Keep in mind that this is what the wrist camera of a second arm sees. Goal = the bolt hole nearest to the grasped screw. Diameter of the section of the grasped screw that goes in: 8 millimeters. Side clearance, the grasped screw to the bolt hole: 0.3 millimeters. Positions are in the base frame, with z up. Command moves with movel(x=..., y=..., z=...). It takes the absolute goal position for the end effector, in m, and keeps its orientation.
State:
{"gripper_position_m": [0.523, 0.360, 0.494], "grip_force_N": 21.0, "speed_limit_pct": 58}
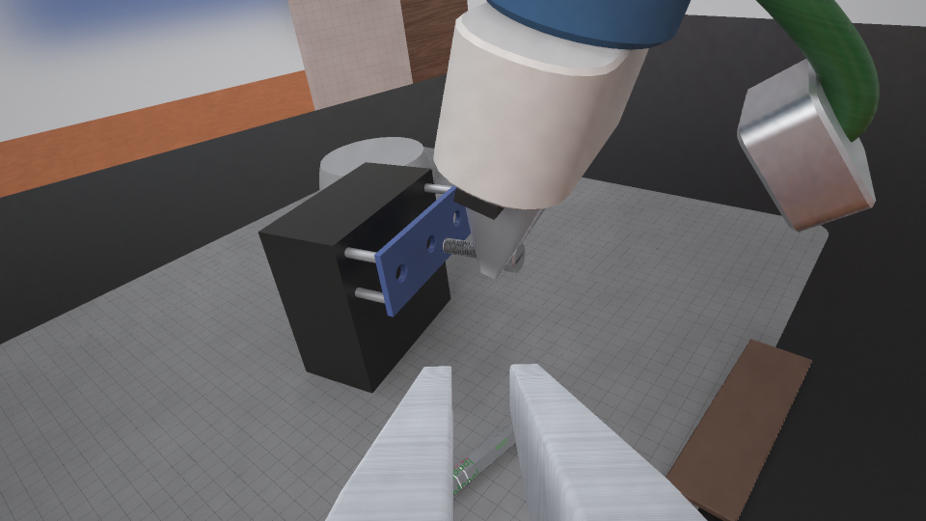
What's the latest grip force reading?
21.0 N
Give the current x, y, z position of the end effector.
[0.523, 0.360, 0.494]
